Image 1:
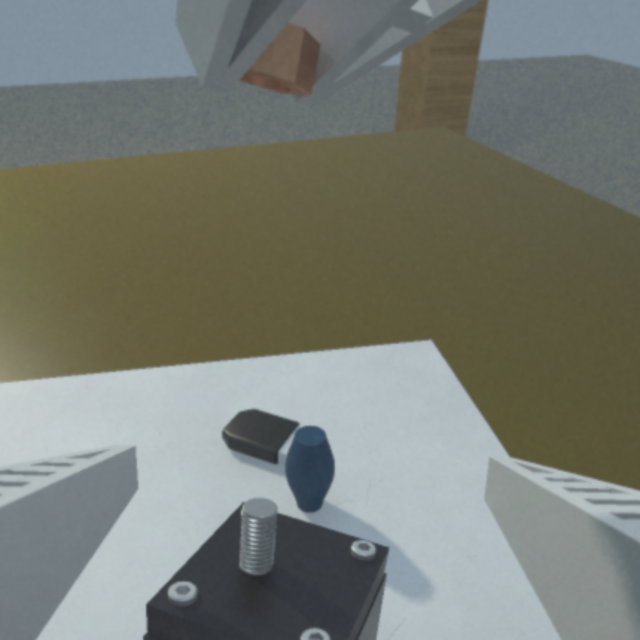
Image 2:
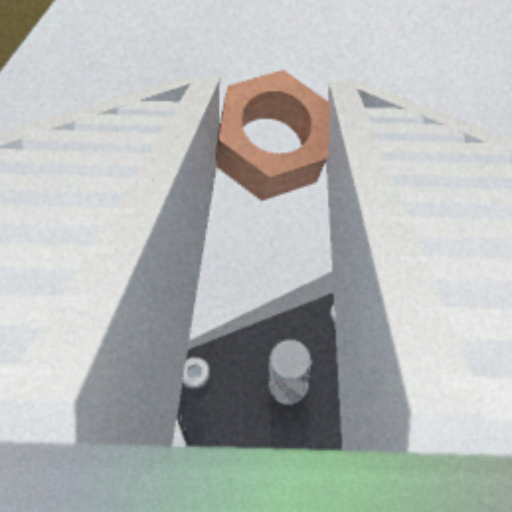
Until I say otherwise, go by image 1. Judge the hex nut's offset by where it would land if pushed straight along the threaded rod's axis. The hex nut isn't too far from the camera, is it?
No, it isn't.

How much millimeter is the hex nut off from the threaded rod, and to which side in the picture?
4 mm to the left

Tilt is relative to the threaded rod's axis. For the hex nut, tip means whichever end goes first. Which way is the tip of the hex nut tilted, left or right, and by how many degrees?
Left, 7 degrees

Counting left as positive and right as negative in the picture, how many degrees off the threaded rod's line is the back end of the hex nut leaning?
-7°

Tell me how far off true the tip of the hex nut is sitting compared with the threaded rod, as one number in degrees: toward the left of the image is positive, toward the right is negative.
7°

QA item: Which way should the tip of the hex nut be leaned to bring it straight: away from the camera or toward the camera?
The tip should be leaned 5° away from the camera.

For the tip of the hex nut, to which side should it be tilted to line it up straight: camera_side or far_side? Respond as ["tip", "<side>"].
["tip", "far_side"]
